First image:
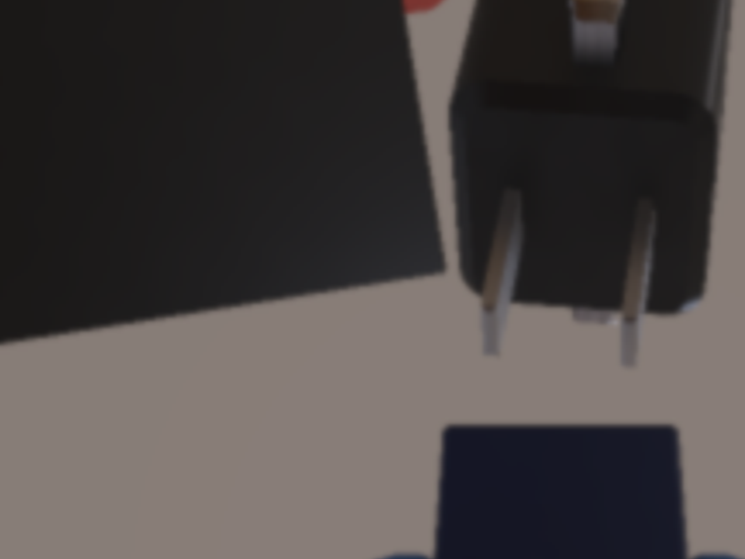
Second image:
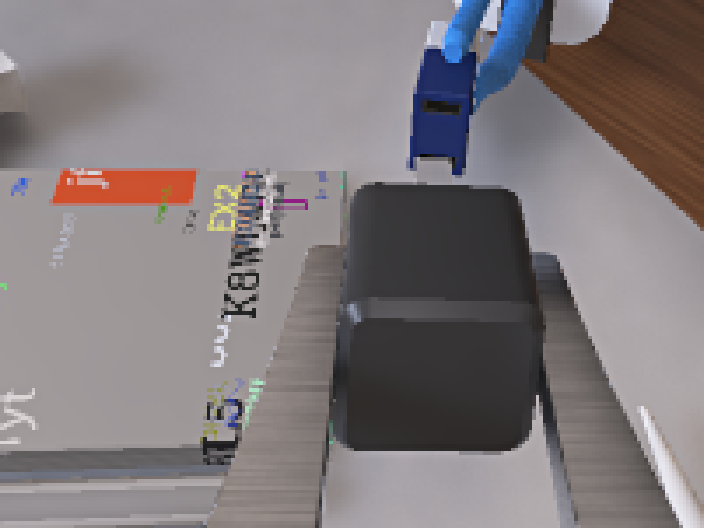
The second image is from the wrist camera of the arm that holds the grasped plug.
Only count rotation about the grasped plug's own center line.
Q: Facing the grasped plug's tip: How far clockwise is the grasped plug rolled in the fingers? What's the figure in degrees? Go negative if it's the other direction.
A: 0.0
